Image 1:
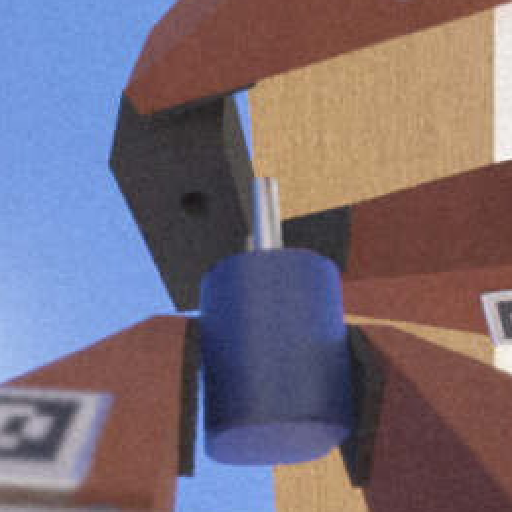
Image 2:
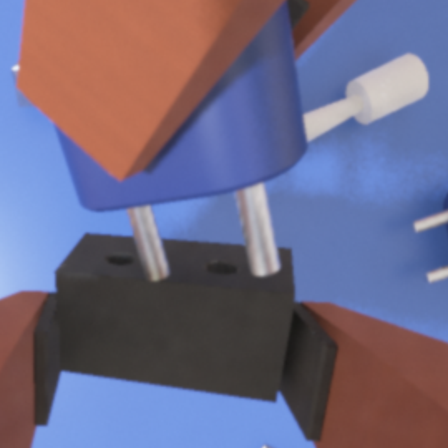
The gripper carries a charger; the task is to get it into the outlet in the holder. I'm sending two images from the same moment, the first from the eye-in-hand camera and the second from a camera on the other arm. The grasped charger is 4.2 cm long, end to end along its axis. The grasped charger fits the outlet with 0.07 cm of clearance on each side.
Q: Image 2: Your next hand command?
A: Swing the charger's tail end 17.0° to the right, pivoting on its tip. Roll it 16.6° anticlockwise, as seen from its tail end. Shift the charger 6.8 mm to the left and 11.9 mm further from the camera. Then guide it straight in.

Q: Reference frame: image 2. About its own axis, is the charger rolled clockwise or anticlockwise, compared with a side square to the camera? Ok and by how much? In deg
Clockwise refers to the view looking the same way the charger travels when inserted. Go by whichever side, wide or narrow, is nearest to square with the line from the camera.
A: 27.1° clockwise
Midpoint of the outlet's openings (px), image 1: (207, 241)
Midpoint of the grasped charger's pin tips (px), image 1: (256, 213)
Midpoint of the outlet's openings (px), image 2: (170, 262)
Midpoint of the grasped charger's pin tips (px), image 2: (208, 274)
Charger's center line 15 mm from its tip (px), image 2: (187, 188)
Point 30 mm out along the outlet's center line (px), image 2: (179, 92)
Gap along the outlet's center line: 3.3 mm
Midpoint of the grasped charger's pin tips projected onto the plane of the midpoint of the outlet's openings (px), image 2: (207, 292)
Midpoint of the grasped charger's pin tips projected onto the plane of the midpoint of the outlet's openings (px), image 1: (256, 200)

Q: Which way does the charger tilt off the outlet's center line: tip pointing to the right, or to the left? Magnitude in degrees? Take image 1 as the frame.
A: 4.5° left

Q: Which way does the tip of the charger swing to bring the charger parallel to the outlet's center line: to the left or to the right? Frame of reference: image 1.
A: Right

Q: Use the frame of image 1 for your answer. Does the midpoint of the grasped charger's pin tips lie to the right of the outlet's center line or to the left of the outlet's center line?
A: Right
